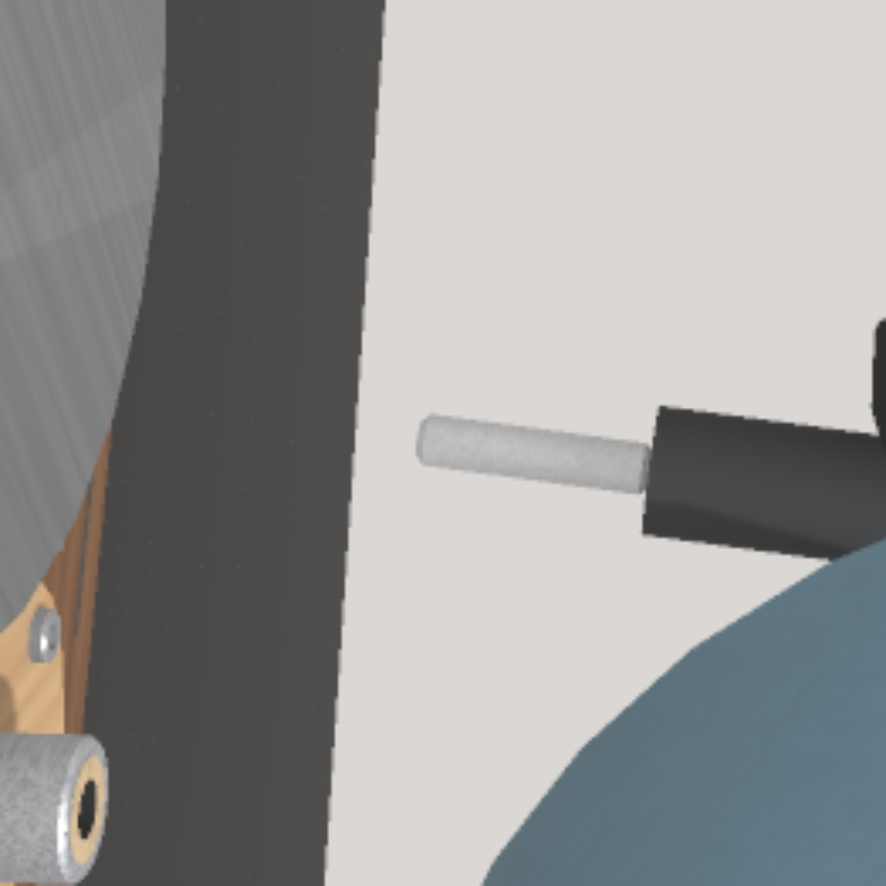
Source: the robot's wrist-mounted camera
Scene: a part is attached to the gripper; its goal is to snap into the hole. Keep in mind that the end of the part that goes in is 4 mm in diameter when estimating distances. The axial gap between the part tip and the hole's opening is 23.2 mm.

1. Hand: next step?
Tilt the part's tail end 5.7° up in the image, pivoting on its tip. Move the part 28.4 mm down in the image. Then guide it straight in.
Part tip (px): (419, 438)
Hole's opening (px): (87, 809)
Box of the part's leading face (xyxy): [416, 420, 423, 456]
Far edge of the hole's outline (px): (96, 806)
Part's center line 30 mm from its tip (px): (805, 490)
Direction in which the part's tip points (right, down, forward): [-0.99, -0.13, 0.04]
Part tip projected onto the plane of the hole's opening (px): (121, 428)
